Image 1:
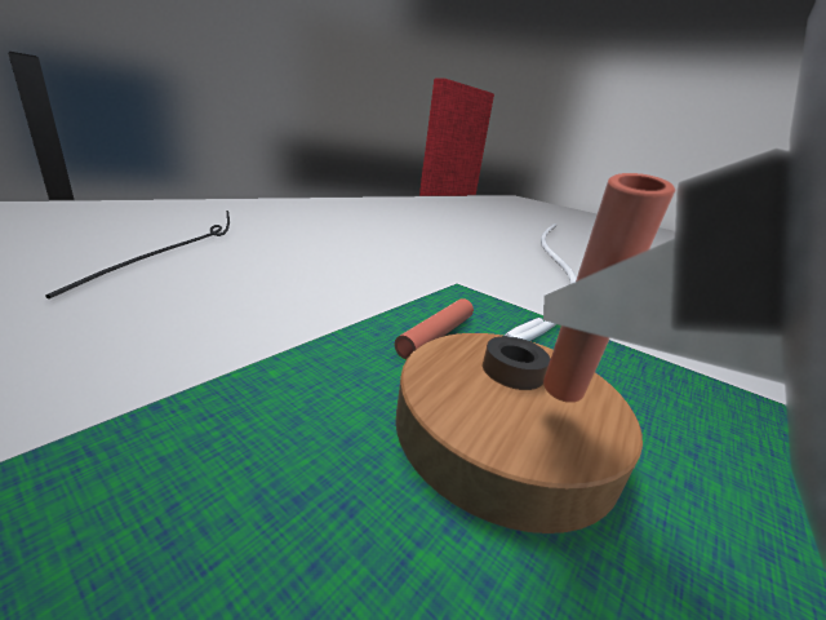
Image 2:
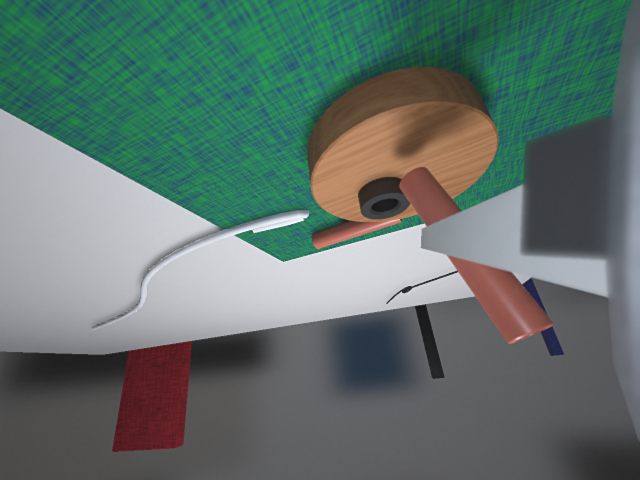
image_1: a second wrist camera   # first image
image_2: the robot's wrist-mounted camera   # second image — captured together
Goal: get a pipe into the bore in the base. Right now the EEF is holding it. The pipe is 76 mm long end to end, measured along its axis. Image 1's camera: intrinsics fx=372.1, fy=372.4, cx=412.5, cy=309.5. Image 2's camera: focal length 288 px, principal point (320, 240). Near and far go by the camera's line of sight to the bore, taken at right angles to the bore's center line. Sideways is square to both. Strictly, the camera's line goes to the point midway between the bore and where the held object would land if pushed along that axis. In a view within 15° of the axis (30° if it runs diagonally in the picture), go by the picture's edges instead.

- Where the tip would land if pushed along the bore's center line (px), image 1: (560, 396)
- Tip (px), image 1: (564, 386)
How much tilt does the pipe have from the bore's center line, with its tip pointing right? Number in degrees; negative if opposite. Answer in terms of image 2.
-16
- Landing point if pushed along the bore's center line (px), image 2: (411, 171)
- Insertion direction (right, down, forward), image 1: [-0.12, 0.90, 0.42]
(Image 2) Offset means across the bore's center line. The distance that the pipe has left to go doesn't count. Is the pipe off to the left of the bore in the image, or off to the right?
It's off to the right.
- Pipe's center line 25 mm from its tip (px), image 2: (443, 219)
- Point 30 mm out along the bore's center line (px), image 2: (396, 255)
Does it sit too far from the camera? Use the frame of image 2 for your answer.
No.
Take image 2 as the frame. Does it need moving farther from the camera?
Yes.
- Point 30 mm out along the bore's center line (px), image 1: (535, 289)
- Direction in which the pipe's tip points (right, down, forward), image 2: [-0.32, -0.78, 0.54]
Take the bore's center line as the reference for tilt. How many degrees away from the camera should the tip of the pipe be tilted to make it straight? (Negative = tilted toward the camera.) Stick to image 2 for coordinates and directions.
-4°
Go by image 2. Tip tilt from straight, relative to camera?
4° away from the camera.
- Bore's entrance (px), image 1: (518, 351)
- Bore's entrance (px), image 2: (385, 207)
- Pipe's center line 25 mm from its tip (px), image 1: (582, 336)
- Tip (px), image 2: (414, 179)
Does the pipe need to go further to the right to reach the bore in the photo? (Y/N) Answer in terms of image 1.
N
